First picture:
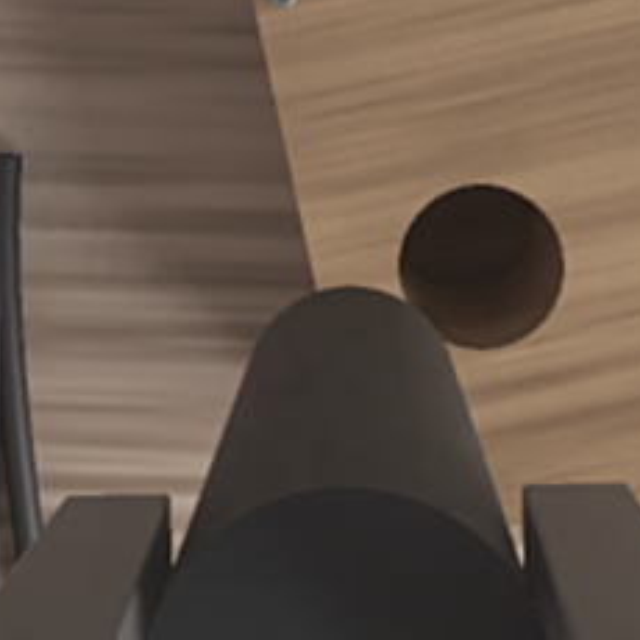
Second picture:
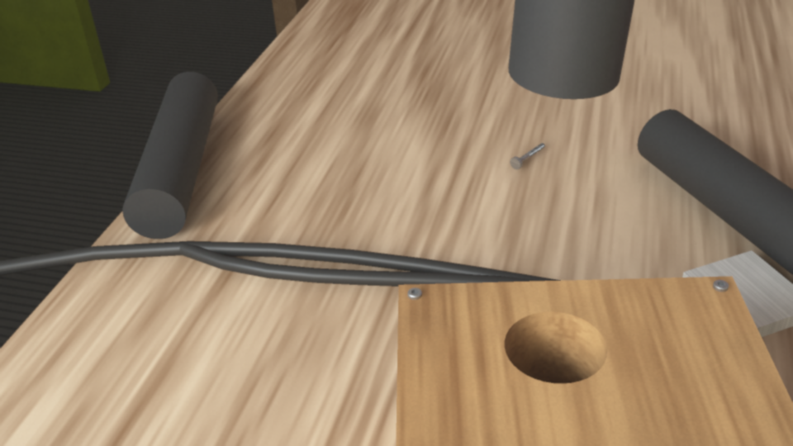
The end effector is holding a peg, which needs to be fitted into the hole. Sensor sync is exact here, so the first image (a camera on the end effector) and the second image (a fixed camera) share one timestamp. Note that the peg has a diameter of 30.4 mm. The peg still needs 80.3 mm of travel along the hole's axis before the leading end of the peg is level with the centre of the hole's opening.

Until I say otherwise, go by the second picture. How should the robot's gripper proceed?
Tilt the peg's back end 3° left, pivoting on its leading end. Move the peg 4.1 mm right and 24.1 mm toward the camera. Then push it straight in.
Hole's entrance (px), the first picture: [481, 266]
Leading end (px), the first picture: [350, 392]
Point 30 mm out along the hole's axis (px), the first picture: [493, 295]
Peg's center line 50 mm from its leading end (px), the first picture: [349, 468]
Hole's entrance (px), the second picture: [555, 346]
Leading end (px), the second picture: [563, 72]
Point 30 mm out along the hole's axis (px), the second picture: [562, 270]
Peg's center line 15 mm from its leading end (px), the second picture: [571, 21]
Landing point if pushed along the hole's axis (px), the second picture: [546, 293]
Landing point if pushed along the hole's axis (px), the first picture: [352, 292]
